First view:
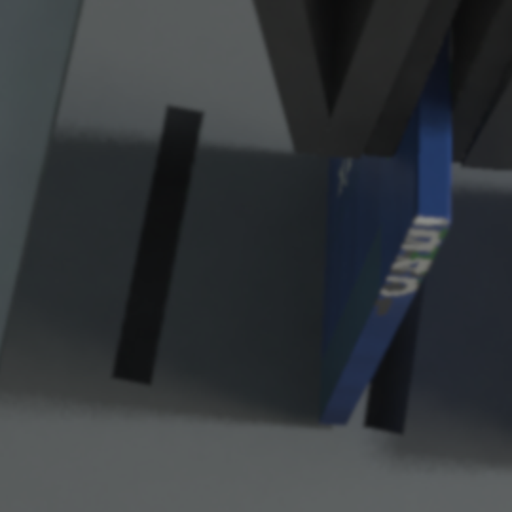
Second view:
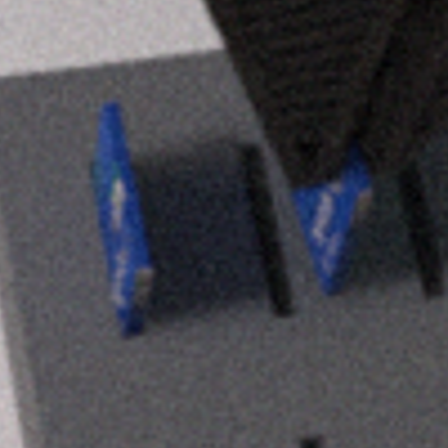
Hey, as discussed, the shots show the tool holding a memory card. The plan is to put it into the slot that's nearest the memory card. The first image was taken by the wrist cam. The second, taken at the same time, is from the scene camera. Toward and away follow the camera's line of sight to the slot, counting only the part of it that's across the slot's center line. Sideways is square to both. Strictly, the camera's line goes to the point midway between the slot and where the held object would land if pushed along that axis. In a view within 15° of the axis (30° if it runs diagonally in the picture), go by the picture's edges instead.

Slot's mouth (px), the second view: (267, 230)

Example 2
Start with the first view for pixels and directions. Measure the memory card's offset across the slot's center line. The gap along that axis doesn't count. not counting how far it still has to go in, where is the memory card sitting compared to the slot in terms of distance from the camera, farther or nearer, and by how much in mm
nearer, 2.7 mm

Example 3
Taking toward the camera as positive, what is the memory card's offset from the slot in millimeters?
2.7 mm
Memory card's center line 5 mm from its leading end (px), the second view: (310, 198)
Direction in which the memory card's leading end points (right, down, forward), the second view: [-0.08, 0.50, 0.86]

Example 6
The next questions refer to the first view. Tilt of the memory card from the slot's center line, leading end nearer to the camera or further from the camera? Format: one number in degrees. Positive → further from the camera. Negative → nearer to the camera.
-1

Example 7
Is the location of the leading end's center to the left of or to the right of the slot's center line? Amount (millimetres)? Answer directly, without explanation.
4.7 mm left
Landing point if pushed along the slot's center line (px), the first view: (335, 289)
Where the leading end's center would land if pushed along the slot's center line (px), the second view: (305, 216)
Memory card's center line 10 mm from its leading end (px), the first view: (362, 225)
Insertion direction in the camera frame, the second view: [-0.06, 0.51, 0.86]

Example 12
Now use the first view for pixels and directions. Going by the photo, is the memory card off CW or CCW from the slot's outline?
It's off 6° CCW.
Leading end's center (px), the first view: (336, 286)
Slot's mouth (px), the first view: (403, 287)

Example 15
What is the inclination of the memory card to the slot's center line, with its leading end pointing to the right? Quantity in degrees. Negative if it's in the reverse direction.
1
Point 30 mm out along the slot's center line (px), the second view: (289, 127)
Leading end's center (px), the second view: (305, 214)

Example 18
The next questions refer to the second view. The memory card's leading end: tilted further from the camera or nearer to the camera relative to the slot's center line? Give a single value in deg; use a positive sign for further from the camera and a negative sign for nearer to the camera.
1

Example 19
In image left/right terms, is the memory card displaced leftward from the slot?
No

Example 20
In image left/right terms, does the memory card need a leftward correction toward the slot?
Yes

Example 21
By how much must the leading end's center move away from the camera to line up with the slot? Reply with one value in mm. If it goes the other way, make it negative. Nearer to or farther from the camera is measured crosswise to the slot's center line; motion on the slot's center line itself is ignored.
-3.2

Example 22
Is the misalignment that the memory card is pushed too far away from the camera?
Yes
